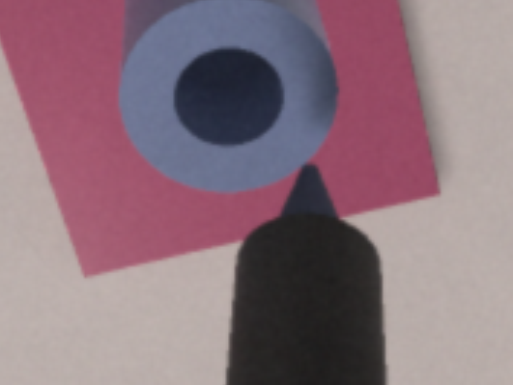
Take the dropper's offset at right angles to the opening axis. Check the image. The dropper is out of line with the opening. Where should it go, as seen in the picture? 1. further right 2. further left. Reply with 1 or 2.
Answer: 2
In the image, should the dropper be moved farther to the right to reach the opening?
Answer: No
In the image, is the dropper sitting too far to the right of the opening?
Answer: Yes
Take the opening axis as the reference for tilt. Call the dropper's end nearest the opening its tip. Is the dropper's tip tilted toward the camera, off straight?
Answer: Yes.
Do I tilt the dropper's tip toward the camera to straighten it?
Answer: No.
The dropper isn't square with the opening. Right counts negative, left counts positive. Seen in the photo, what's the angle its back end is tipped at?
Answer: 7°
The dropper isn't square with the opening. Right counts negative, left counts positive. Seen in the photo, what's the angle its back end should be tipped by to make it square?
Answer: -7°
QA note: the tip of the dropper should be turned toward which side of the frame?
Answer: Left
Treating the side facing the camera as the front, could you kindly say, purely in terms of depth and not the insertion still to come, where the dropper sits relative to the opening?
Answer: Behind it
